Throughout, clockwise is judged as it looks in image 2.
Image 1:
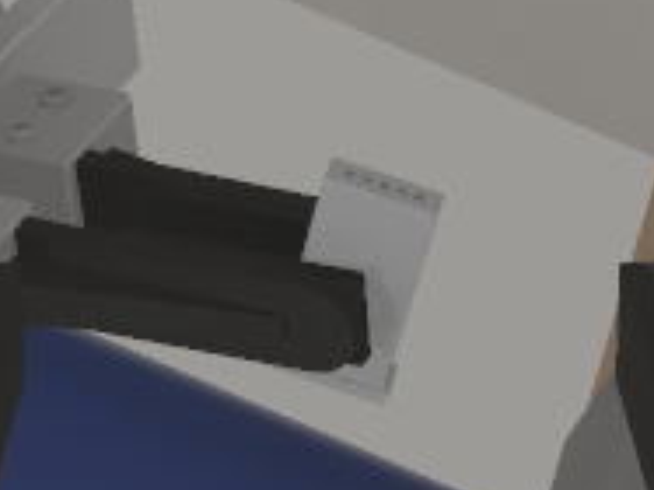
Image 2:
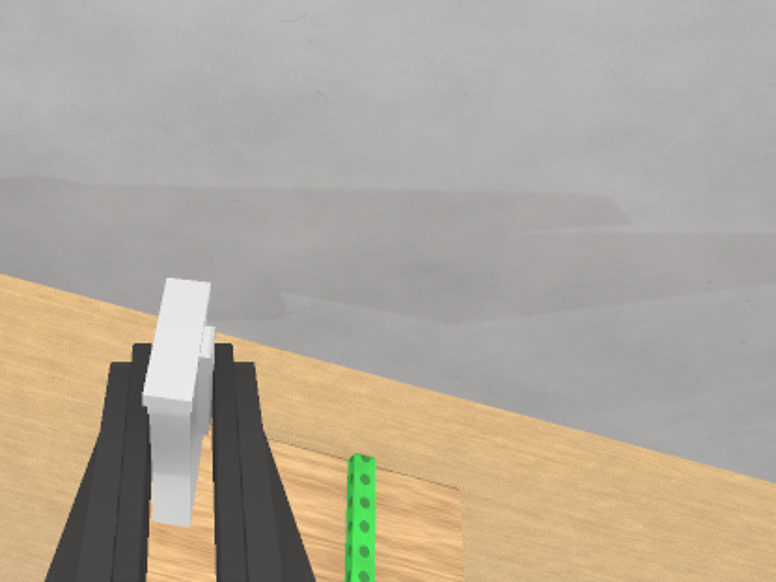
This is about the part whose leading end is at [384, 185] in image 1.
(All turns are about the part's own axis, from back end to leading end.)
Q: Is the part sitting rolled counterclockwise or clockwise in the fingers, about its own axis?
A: Clockwise

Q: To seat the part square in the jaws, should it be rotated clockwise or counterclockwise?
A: Counterclockwise

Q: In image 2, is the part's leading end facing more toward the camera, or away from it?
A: Away

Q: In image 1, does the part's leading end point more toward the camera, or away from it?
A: Toward
